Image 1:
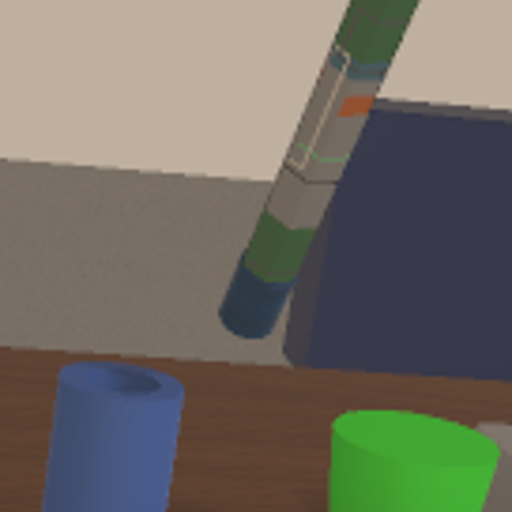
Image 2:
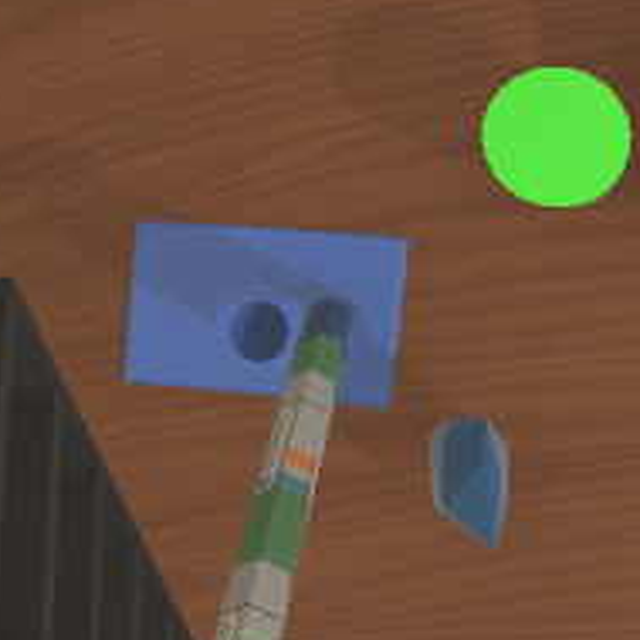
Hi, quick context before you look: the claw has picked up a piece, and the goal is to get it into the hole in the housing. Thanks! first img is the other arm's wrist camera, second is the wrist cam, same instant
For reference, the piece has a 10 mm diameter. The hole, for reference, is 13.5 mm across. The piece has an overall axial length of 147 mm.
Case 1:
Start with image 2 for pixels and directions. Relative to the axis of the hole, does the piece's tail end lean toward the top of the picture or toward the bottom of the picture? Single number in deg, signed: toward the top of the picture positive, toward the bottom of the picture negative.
-31.0
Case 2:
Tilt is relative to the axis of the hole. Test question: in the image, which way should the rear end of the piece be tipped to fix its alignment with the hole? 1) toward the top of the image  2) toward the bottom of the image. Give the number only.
1
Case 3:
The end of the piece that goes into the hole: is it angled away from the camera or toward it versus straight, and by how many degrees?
Away from the camera, 9.4°
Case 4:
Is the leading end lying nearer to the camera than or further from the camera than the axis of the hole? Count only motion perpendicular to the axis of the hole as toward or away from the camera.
Nearer
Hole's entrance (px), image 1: (121, 380)
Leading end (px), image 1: (245, 321)
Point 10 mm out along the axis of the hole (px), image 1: (129, 324)
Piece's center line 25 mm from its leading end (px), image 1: (289, 219)
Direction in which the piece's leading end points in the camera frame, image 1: [-0.19, 0.62, 0.76]
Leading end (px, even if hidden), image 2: (330, 317)
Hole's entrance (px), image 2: (259, 331)
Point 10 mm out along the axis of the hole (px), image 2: (243, 331)
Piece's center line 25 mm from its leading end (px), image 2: (312, 384)
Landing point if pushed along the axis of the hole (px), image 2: (346, 319)
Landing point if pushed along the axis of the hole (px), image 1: (234, 390)
